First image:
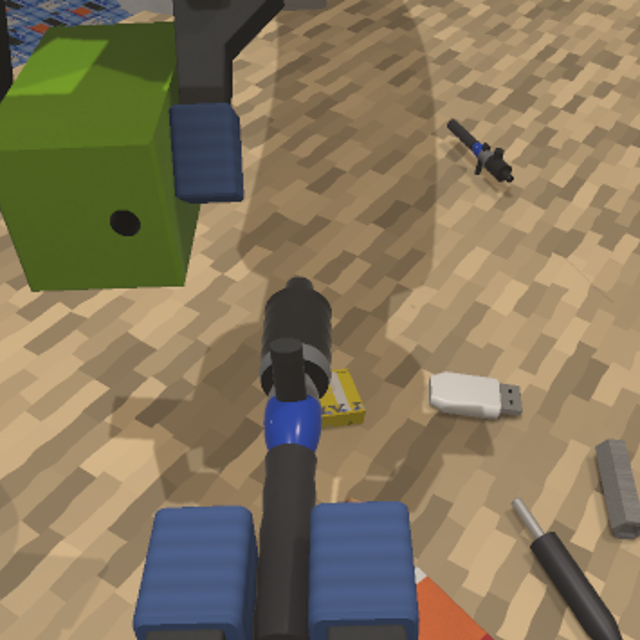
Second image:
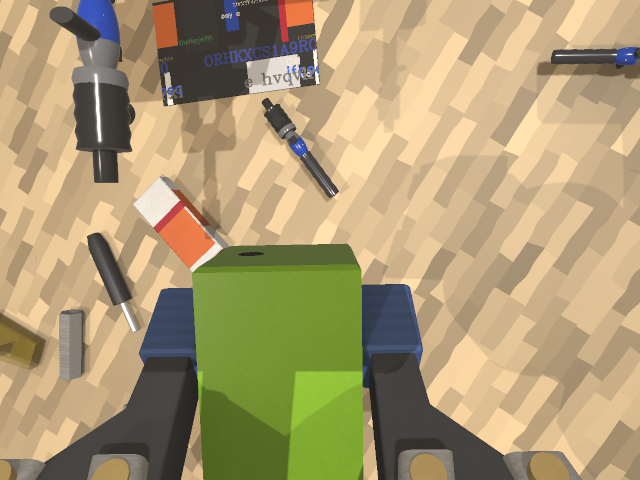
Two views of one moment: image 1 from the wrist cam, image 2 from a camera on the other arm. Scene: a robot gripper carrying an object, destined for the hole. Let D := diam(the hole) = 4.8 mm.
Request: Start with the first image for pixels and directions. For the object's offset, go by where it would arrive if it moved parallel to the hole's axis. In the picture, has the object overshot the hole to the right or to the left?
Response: It has overshot to the right.
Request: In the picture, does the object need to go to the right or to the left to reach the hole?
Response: It needs to go to the left.
